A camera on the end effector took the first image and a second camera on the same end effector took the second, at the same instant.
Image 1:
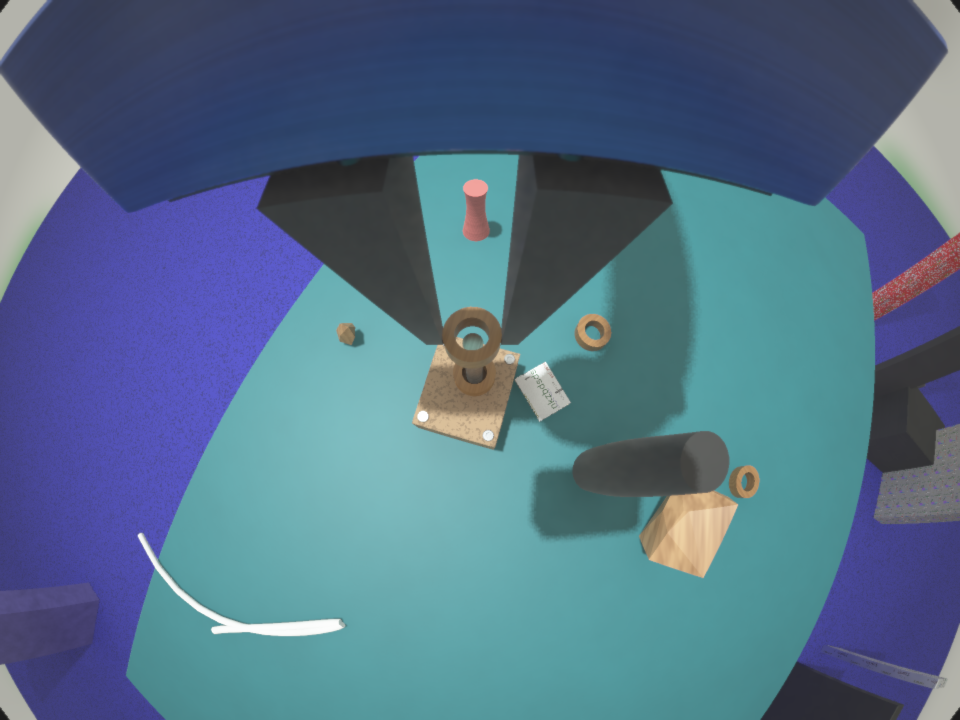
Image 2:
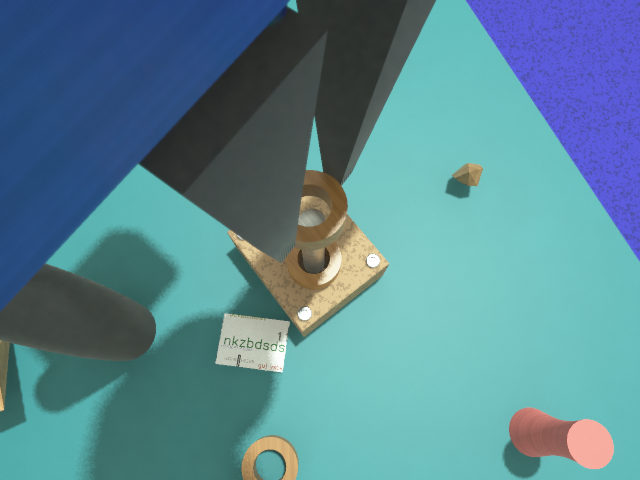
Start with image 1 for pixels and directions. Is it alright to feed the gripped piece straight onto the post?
Yes. It's lined up and straight, so push it straight on.
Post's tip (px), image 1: (472, 342)
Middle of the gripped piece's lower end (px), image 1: (472, 341)
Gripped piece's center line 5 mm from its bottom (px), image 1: (472, 337)
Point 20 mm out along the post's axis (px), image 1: (471, 325)
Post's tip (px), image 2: (311, 221)
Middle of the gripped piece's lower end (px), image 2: (309, 215)
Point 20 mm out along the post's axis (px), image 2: (310, 198)
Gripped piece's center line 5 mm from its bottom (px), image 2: (309, 210)
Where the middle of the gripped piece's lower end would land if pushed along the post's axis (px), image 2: (310, 219)
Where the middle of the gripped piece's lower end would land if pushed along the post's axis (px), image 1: (472, 344)
